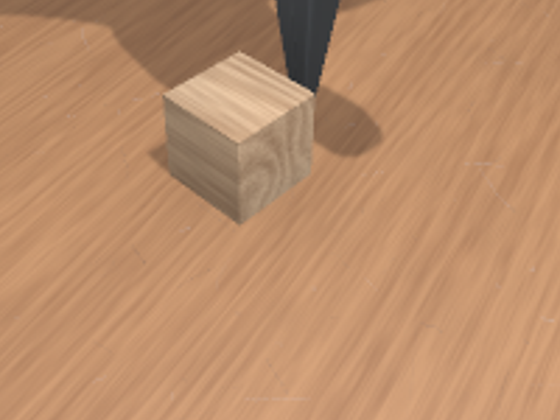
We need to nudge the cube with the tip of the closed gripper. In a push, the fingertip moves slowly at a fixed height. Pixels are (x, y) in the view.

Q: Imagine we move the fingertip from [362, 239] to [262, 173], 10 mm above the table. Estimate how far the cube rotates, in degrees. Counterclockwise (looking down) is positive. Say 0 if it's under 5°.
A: 0
